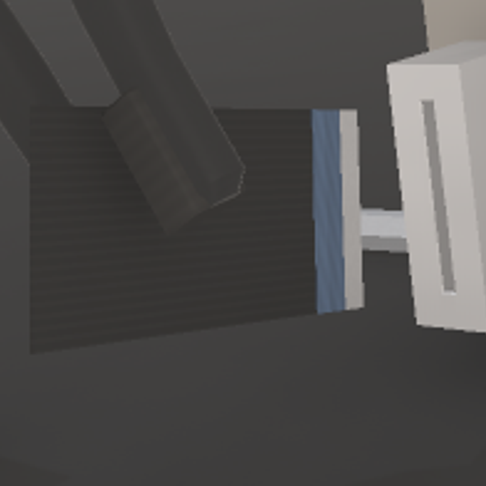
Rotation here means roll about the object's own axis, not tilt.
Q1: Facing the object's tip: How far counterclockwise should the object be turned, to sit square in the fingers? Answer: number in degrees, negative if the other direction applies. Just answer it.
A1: -25.4

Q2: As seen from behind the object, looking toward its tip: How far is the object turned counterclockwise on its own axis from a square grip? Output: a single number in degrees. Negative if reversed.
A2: -25.4
